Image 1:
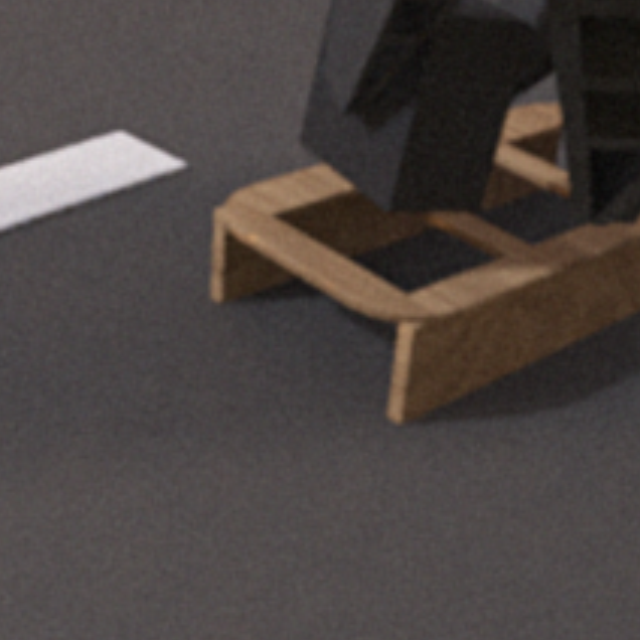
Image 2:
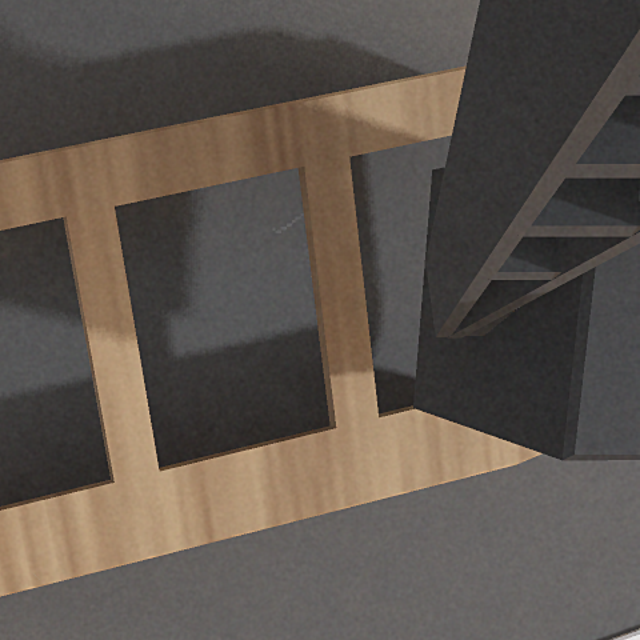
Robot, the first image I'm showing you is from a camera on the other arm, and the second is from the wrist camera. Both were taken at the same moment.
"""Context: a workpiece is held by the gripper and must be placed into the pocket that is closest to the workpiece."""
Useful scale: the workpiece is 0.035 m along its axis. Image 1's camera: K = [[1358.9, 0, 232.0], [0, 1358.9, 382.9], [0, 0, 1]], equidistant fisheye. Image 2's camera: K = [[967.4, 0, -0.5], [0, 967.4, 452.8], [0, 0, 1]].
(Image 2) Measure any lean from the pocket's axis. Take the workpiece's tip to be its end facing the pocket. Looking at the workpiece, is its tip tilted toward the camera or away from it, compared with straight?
away
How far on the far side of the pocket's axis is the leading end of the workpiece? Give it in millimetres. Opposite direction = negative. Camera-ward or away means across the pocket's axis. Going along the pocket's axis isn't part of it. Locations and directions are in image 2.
+0.1
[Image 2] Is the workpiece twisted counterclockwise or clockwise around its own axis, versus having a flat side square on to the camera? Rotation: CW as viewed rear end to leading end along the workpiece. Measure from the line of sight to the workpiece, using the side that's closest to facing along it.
counterclockwise
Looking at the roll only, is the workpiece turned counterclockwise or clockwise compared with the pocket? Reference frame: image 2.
clockwise
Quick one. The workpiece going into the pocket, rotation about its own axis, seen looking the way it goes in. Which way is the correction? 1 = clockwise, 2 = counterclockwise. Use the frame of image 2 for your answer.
2
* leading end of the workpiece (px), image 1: (386, 178)
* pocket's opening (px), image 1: (388, 234)
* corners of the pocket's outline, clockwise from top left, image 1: (269, 214), (371, 182), (509, 255), (407, 295)
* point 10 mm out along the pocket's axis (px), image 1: (393, 183)
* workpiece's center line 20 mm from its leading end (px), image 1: (414, 72)
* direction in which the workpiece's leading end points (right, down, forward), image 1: [-0.19, 0.85, 0.49]
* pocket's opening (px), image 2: (452, 271)
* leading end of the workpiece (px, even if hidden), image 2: (499, 291)
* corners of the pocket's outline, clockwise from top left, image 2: (349, 156), (528, 119), (546, 376), (378, 417)
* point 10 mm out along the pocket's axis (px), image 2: (500, 273)
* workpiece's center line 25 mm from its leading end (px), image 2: (624, 298)
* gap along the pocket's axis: 10.0 mm
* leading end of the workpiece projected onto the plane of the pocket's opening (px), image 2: (450, 288)
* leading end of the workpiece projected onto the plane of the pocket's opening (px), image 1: (381, 229)
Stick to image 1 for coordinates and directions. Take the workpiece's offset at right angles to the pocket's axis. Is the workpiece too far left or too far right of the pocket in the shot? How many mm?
Left, 1.3 mm
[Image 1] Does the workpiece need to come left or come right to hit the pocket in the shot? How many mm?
Right, 1.3 mm
